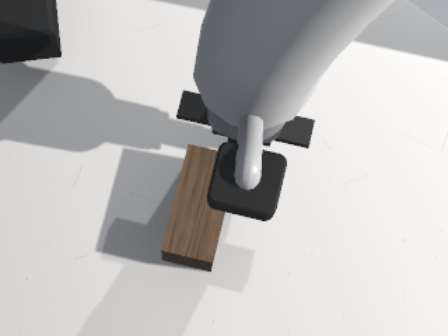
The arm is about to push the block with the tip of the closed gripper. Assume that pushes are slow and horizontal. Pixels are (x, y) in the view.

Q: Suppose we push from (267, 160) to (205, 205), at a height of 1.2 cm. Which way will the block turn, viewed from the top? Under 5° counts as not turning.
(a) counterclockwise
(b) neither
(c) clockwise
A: a
